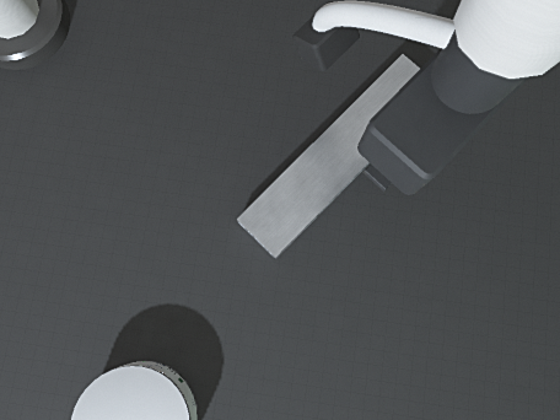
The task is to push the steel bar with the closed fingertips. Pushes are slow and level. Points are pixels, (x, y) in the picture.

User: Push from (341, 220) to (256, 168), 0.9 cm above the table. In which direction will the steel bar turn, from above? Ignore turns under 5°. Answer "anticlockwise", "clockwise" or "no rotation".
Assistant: clockwise
